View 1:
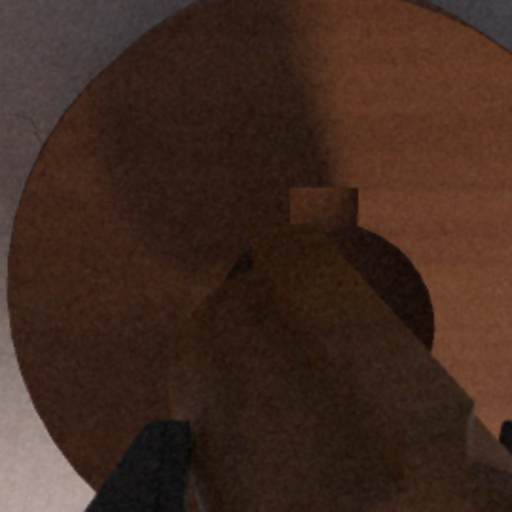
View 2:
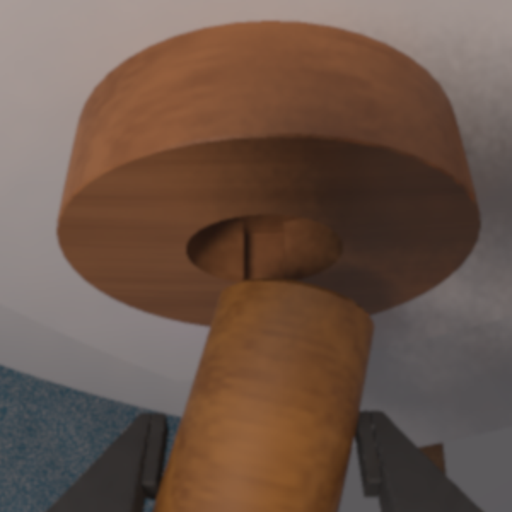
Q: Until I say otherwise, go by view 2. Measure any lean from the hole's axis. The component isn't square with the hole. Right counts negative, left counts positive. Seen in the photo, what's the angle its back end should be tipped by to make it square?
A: -14°
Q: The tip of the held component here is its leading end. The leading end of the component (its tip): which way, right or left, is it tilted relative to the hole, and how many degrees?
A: Right, 14°
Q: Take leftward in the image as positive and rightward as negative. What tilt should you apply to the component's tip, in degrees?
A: 14°
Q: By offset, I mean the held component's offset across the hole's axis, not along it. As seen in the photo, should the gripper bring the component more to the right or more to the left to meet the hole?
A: It should bring it more to the left.
